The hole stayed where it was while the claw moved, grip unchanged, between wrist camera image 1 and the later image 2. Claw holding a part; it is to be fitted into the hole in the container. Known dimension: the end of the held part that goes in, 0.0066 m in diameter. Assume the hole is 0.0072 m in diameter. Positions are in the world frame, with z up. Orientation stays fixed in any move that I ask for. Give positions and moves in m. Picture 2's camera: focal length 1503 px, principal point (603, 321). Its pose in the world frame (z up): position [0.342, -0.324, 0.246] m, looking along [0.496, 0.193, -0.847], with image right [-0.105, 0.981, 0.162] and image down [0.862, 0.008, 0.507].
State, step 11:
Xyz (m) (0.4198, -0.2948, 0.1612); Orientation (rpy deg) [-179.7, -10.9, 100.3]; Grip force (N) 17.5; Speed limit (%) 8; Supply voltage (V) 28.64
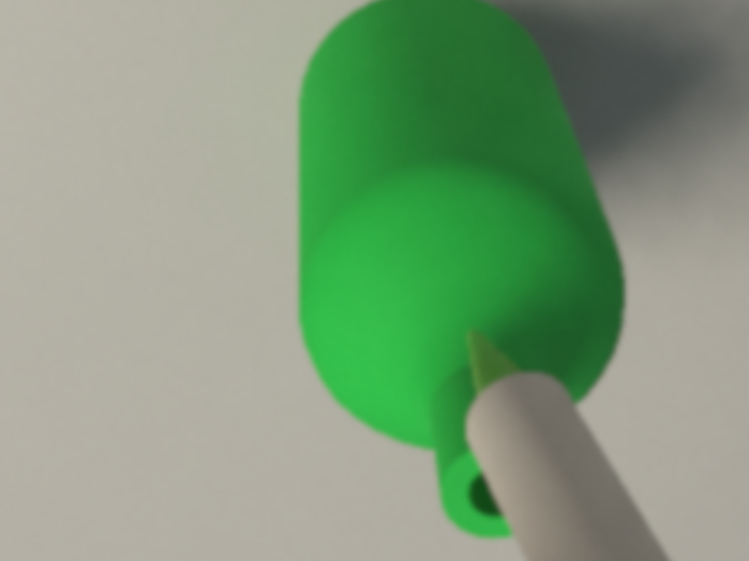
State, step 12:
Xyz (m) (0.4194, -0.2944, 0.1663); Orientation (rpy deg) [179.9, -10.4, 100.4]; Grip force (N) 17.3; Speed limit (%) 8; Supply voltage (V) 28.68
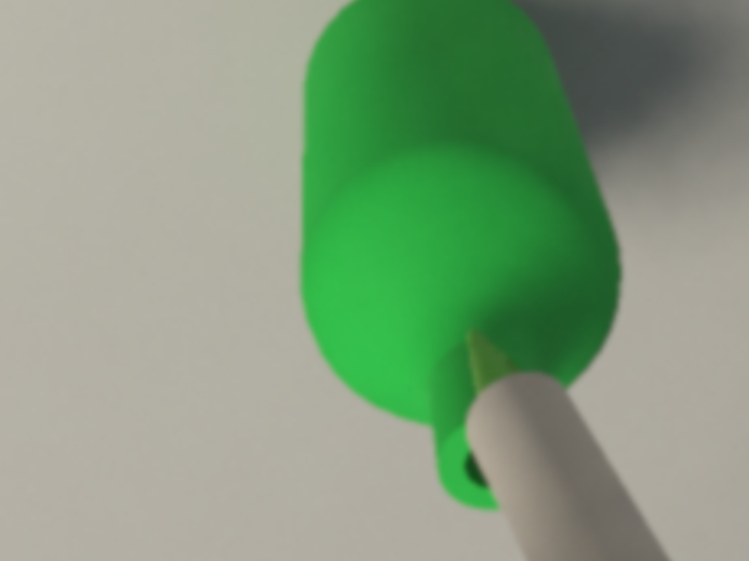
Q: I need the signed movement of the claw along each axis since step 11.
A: (-0.0004, 0.0004, 0.0051)
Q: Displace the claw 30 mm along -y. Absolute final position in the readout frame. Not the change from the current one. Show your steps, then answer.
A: Now at (0.4194, -0.2944, 0.1663)
Move by (0.0000, -0.0300, 0.0000)
x: 0.4194 + 0.0000 = 0.4194
y: -0.2944 - 0.0300 = -0.3244
z: 0.1663 + 0.0000 = 0.1663
Final answer: (0.4194, -0.3244, 0.1663)
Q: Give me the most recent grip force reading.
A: 17.3 N
